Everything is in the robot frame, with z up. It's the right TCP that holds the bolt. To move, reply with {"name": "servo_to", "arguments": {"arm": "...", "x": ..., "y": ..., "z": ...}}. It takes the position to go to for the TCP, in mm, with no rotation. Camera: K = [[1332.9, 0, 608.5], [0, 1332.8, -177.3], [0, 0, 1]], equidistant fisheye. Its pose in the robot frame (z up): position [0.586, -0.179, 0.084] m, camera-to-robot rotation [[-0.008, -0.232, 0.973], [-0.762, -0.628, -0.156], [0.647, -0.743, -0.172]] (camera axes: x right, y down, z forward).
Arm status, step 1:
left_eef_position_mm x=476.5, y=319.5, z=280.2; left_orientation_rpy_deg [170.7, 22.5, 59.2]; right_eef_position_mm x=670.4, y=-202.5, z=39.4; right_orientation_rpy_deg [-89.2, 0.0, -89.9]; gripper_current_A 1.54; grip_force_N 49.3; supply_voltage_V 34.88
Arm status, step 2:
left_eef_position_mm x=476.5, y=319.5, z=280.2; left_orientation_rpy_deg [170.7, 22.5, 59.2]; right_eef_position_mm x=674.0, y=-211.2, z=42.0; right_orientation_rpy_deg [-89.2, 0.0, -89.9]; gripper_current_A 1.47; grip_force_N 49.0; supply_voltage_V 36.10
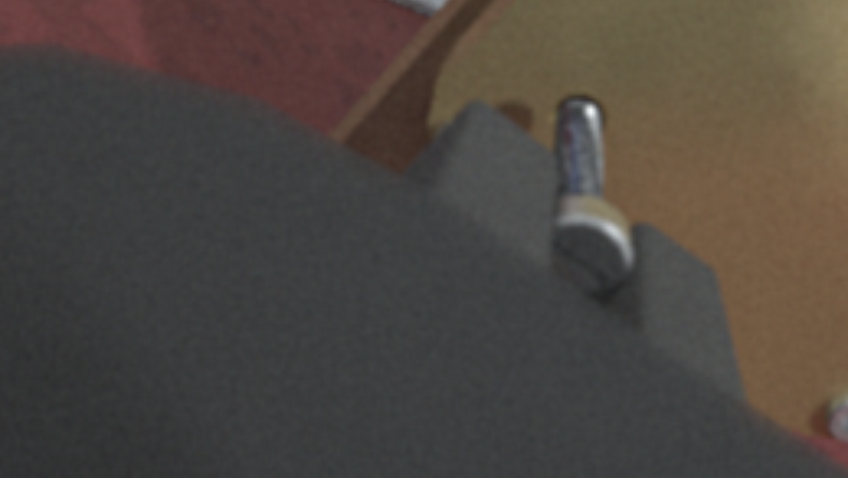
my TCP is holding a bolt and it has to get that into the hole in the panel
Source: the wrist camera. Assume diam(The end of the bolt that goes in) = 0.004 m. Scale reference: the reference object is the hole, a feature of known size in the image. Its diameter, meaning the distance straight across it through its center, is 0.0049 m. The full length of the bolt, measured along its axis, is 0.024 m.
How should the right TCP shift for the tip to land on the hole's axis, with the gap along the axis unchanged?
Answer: {"name": "servo_to", "arguments": {"arm": "right", "x": 674.0, "y": -212.6, "z": 40.4}}
